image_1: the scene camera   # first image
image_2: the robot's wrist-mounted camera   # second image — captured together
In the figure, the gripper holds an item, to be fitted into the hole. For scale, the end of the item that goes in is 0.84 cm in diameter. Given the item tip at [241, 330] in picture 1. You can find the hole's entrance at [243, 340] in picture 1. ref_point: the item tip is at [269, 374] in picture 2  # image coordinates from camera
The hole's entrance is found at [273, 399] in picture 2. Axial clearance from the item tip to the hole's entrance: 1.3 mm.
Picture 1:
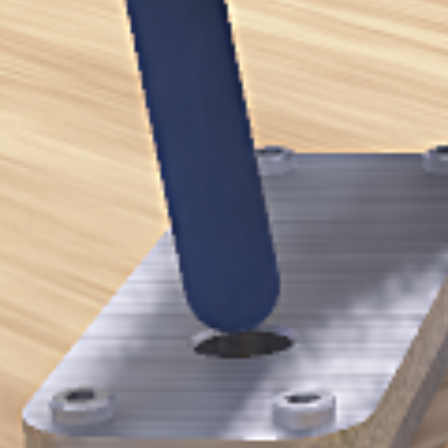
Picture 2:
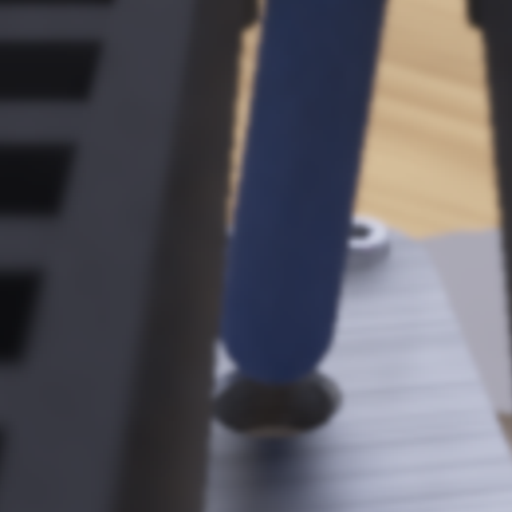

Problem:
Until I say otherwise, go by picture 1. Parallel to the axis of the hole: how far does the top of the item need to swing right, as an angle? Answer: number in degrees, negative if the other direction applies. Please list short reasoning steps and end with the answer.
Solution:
Tip at [241, 330]
20 mm back along its center line: [196, 107]
If it were straight, that would be at [227, 105]
The difference has a component of 31.0 px left
At about 11.8 px/mm, that's 31.0 / 11.8 = 2.6 mm
Its top leans asin(2.6 / 20) = 7° that way, so its tip points right
Final answer: 7

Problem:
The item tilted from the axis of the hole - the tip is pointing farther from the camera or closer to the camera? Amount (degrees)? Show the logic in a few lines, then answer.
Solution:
If it were straight, the item would be seen about 72° from end-on
It's seen about 76° from end-on
Its top leans 76 - 72 = 4° farther from the camera, so its tip points closer to the camera
Final answer: 4 deg closer

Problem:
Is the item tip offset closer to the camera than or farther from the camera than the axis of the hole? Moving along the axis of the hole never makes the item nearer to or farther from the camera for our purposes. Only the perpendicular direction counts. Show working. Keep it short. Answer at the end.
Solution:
Picture 1: tip at [241, 330], hole at [243, 340]
Picture 2: tip at [269, 374], hole at [273, 399]
Let g be the gap along the axis, d the offset away from picture 1's camera, and s the offset to the right in picture 1
s ≈ -0.1 mm
In picture 1 it looks 0.9 mm out along the axis: 0.95 g + 0.3 d = 0.9
In picture 2 it looks 1.7 mm out along the axis: 0.85 g - 0.49 d - 0.19 s = 1.7
Solving: g = 1.3 mm, d = -1.2 mm
Final answer: Closer

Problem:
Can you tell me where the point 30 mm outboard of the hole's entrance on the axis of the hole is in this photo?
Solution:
[223, 1]

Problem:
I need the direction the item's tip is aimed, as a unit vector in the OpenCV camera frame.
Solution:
[0.21, 0.94, 0.27]

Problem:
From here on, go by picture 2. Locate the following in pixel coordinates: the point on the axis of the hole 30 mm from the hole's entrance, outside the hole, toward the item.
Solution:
[269, 5]

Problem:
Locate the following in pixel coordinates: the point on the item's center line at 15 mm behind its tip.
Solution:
[298, 184]

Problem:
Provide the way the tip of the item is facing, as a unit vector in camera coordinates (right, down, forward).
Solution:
[-0.14, 0.94, 0.30]

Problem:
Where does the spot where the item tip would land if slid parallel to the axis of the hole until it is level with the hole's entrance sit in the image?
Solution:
[269, 390]

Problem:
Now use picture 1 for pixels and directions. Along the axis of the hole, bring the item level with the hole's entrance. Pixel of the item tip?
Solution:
[242, 344]

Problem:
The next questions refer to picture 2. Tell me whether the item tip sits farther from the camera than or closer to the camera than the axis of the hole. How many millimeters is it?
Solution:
1.2 mm farther
